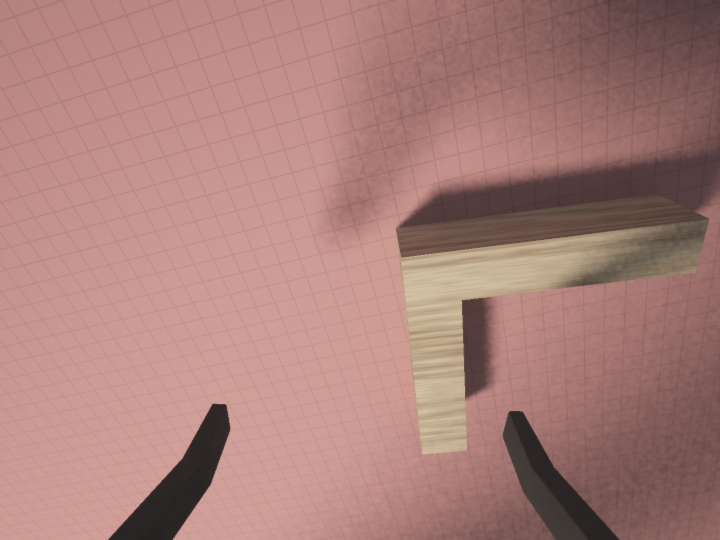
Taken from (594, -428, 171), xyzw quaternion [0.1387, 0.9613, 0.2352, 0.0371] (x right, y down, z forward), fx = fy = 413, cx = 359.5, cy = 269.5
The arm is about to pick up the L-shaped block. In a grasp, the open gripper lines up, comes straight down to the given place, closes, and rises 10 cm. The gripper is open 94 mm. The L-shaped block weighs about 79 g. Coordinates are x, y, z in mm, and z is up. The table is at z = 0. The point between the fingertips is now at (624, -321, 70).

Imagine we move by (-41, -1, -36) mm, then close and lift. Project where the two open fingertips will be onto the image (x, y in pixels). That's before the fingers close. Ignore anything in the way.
(346, 325) and (579, 331)

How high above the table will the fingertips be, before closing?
34 mm

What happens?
The fingers miss it, and close on air.

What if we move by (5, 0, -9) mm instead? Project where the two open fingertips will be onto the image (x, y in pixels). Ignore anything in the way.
(222, 401) and (483, 407)

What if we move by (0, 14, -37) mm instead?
(267, 373) and (483, 378)

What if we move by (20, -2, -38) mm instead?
(208, 353) and (429, 359)

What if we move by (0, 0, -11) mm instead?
(237, 393) and (495, 399)
